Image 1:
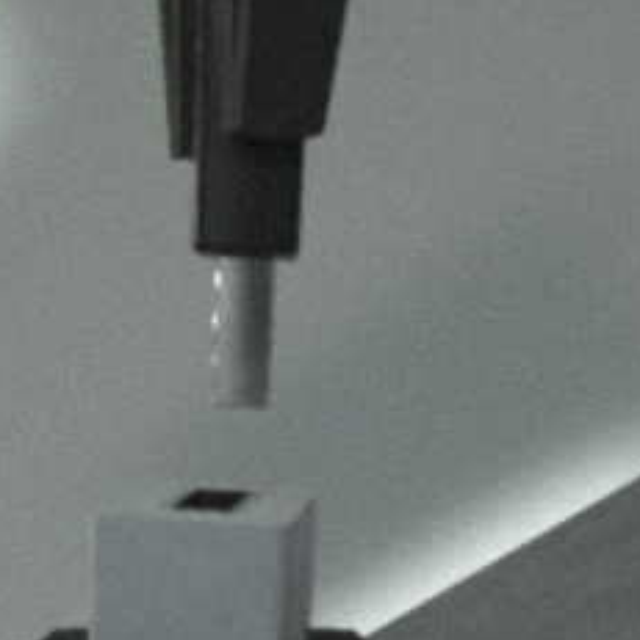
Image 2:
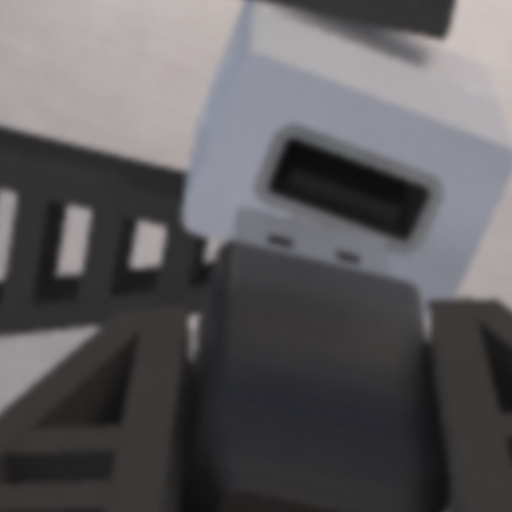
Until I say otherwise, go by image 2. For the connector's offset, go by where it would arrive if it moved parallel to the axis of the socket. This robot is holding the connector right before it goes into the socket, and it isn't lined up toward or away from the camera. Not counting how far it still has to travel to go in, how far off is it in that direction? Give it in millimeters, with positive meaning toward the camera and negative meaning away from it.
-1.4 mm
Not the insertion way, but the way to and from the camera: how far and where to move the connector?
1.4 mm closer to the camera
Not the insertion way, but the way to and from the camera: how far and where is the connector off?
1.4 mm too far from the camera
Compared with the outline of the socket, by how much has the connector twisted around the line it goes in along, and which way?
Anticlockwise, 7°.
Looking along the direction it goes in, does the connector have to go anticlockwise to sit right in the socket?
No
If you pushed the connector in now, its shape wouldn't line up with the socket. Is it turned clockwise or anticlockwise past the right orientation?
It's turned anticlockwise past it.
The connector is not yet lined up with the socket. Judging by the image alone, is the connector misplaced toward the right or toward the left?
Toward the left
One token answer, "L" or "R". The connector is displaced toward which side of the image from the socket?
L
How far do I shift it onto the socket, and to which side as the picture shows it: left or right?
3.7 mm to the right
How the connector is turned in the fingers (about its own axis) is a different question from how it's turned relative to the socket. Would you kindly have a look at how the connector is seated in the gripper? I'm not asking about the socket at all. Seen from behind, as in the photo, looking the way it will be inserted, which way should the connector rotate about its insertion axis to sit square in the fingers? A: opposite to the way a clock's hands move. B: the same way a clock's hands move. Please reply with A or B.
A
